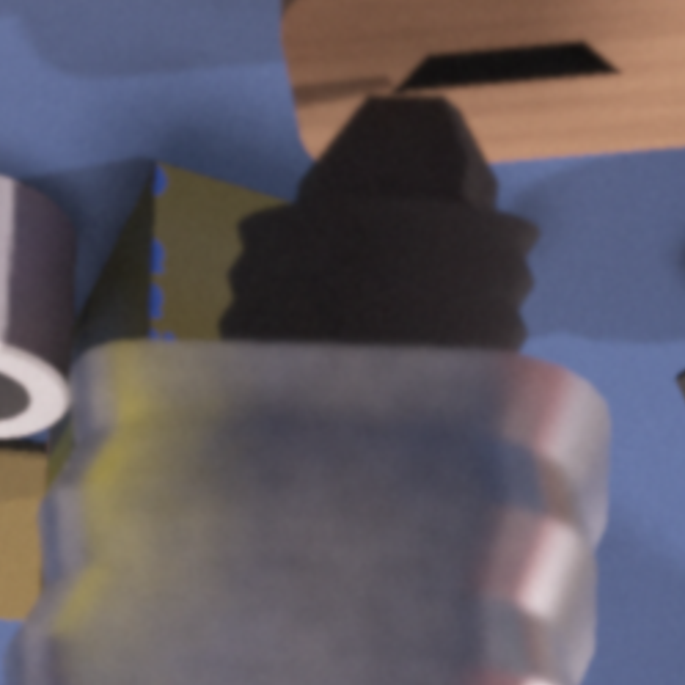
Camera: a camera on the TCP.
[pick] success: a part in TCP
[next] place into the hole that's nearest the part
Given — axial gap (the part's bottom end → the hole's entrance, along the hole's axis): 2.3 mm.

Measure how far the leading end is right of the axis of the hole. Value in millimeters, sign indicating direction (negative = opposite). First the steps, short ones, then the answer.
Leading end at (406, 101), hole at (505, 65)
Gap along the axis ≈ 2.3 mm
Pushed straight in, it lands at (405, 76)
Its miss has a component of 100.1 px left
Scale that way ≈ 13.16 px/mm
Offset = 100.1 / 13.16 = 7.6 mm
So: -7.6
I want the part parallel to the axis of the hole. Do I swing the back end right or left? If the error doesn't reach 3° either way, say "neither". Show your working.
Leading end at (406, 101)
30 mm back along its center line: (350, 446)
If it were straight, that would be at (414, 458)
The difference has a component of 62.1 px left
At about 14.21 px/mm, that's 62.1 / 14.21 = 4.4 mm
Its back end leans asin(4.4 / 30) = 8° that way, so its leading end points right
So: right
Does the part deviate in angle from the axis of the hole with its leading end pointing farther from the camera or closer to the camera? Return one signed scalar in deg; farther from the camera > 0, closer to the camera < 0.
3
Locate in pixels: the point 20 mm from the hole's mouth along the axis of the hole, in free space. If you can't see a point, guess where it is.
(515, 296)
